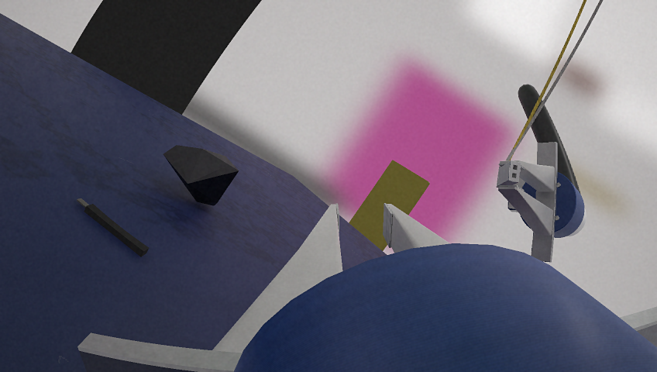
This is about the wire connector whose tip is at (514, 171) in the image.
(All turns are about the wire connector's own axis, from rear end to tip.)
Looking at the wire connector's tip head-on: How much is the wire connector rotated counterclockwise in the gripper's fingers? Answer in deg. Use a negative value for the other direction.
-5

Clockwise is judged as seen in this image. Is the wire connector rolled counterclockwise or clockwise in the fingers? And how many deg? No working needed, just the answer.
5° clockwise
